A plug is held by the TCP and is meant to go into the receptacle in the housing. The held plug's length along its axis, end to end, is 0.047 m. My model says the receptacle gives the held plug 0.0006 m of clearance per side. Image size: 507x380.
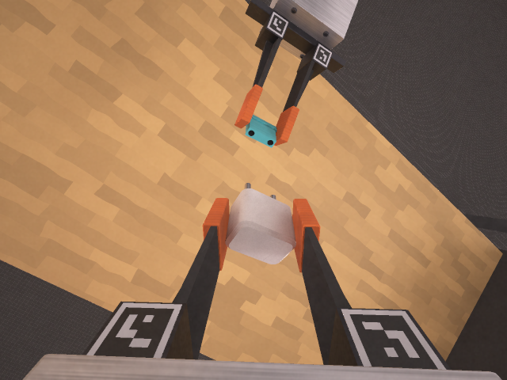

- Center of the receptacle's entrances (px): x=260, y=138
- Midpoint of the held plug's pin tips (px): x=260, y=190
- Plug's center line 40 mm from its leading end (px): x=260, y=236
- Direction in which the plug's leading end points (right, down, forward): [0.03, -0.60, 0.80]
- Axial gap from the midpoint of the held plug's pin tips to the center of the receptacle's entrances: 66.9 mm
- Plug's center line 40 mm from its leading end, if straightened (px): x=260, y=241
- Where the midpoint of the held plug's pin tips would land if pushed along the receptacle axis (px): x=260, y=138
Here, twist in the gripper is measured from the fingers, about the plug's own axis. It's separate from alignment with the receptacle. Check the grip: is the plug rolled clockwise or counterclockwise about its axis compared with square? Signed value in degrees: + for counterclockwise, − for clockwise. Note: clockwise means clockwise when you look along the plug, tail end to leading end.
-30
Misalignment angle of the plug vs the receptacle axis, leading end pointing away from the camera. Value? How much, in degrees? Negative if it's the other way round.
6
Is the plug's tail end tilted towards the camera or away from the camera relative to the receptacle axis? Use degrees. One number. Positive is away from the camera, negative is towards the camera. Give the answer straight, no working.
-6
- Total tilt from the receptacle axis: 6°
